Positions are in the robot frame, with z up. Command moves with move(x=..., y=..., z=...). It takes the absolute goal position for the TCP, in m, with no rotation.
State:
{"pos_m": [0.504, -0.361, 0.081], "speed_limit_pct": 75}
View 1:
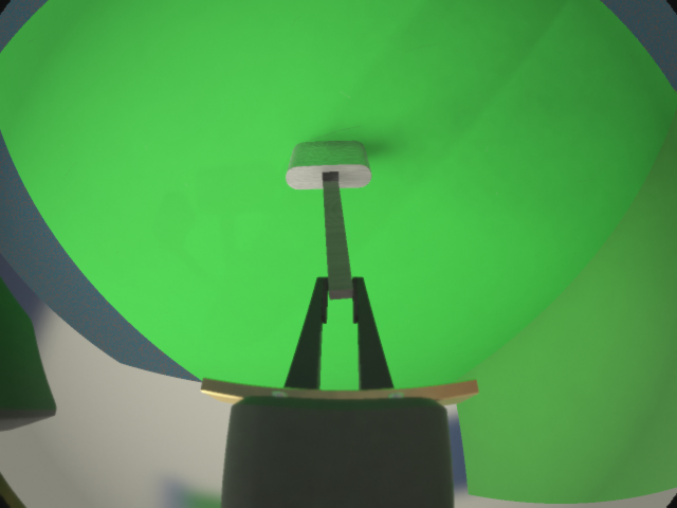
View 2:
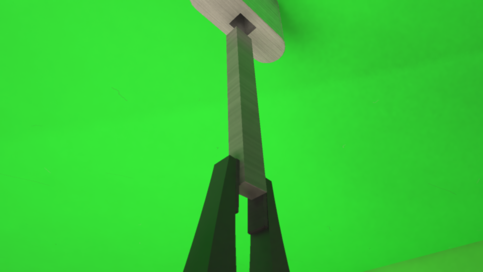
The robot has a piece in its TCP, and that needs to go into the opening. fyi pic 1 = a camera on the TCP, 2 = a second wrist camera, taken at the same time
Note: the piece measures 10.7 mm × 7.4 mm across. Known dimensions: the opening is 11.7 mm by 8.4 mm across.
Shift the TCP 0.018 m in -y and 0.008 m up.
move(x=0.504, y=-0.379, z=0.089)
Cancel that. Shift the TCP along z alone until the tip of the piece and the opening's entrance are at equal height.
move(x=0.504, y=-0.361, z=0.074)
